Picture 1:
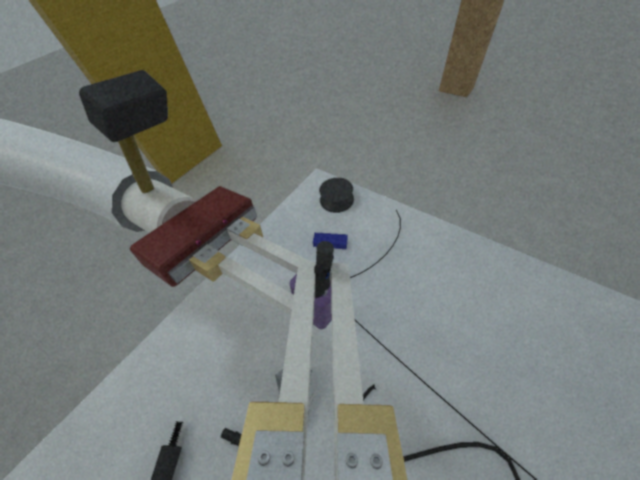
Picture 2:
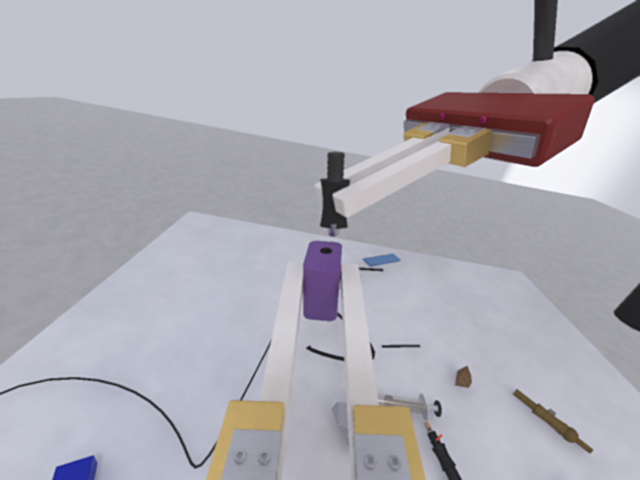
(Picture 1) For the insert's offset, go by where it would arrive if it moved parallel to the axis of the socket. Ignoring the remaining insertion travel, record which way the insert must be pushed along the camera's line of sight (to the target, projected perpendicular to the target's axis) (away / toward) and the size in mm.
Away, 7.6 mm
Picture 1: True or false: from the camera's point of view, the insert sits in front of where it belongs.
True
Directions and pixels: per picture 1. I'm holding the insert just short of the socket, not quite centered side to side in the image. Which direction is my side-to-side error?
Rightward.
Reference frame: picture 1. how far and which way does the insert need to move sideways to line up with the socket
3.0 mm left
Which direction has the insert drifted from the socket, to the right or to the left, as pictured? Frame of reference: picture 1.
It has drifted to the right.
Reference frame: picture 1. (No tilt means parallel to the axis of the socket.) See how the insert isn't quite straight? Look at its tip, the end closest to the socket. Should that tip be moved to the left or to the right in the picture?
Right
